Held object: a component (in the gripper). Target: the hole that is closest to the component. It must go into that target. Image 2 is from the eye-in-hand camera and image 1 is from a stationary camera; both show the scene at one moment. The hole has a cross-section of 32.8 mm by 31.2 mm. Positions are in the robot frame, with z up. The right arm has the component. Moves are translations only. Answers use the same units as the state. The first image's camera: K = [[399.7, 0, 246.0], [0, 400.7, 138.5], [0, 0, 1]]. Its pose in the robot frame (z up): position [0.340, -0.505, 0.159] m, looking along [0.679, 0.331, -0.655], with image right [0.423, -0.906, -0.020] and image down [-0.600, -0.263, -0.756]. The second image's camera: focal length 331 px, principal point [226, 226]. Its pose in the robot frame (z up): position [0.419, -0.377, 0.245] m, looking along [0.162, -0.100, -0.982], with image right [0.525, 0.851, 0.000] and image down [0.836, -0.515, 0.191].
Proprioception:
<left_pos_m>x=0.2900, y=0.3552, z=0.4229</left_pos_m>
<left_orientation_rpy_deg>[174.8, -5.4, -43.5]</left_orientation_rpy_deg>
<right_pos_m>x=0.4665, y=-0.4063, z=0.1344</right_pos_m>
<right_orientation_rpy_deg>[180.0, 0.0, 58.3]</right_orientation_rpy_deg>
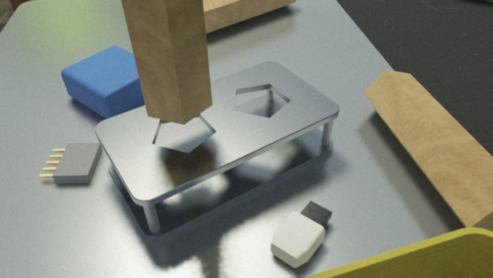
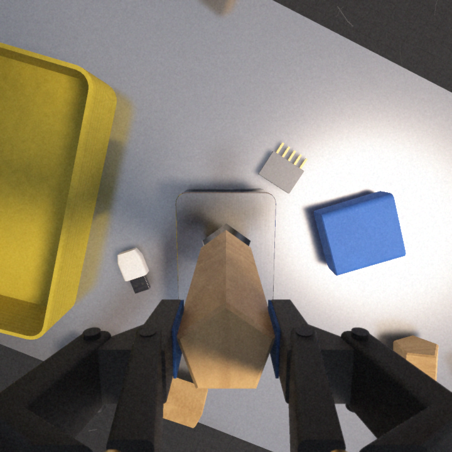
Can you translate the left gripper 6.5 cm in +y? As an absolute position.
x=0.2900, y=0.4202, z=0.4229
